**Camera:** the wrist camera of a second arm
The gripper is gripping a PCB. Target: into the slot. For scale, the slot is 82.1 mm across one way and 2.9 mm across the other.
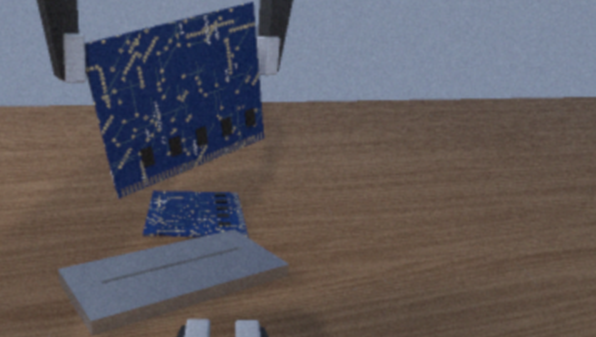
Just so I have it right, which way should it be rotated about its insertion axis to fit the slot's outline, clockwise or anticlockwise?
Clockwise
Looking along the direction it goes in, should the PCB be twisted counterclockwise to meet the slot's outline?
No.
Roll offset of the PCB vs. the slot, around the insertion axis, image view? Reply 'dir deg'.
ccw 2.0
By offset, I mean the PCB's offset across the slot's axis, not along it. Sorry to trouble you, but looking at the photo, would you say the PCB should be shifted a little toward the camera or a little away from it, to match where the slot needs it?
away
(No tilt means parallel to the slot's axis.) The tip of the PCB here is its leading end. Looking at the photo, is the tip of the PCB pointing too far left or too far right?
It's pointing too far right.
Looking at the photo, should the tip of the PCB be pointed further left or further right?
It should be pointed further left.
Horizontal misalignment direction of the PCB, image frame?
right
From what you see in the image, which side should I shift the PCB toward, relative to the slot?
The left
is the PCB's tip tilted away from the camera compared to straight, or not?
yes
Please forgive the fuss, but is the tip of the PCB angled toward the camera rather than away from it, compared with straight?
No
